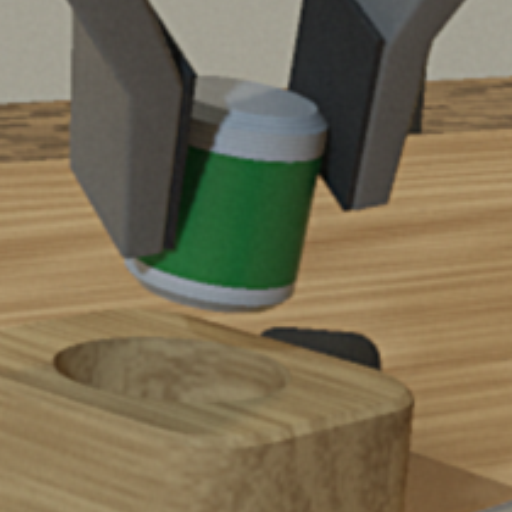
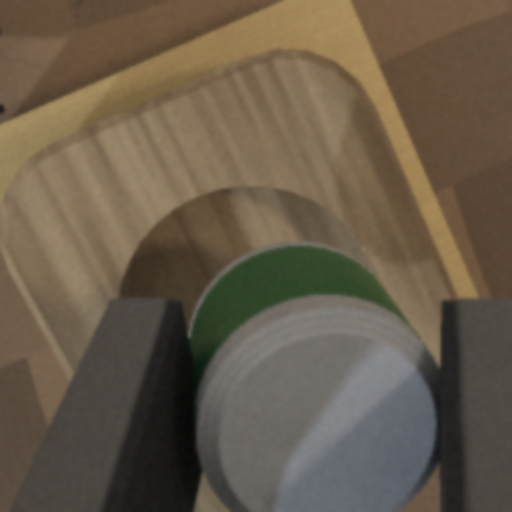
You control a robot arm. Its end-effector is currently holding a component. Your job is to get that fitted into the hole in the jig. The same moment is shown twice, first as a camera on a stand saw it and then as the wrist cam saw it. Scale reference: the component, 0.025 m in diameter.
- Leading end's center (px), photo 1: (207, 288)
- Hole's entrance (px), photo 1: (171, 368)
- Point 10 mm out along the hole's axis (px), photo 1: (176, 301)
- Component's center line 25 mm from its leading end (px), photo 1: (238, 122)
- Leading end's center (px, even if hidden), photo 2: (292, 335)
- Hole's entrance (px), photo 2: (252, 315)
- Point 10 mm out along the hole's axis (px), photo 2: (253, 334)
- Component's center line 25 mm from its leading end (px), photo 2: (324, 419)
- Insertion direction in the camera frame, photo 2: [-0.17, -0.19, 0.97]
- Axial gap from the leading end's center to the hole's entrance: 11.6 mm
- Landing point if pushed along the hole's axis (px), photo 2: (288, 313)
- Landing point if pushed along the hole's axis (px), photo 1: (201, 366)
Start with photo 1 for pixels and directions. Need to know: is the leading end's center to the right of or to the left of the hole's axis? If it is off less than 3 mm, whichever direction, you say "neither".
Right
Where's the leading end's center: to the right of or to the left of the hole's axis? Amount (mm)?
Right, 4.3 mm
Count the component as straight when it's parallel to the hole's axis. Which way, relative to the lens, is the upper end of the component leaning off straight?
Toward the lens
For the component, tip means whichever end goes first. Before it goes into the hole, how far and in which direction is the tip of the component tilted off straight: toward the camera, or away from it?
3° away from the camera
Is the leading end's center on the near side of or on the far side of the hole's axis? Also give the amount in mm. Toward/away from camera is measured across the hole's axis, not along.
Far side, 2.0 mm
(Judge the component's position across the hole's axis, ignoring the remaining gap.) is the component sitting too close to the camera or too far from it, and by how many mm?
too far from the camera, 2.0 mm
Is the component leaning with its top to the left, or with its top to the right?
Top to the right
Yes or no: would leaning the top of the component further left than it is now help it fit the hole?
yes
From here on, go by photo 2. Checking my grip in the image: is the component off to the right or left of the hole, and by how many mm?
Right, 4.7 mm
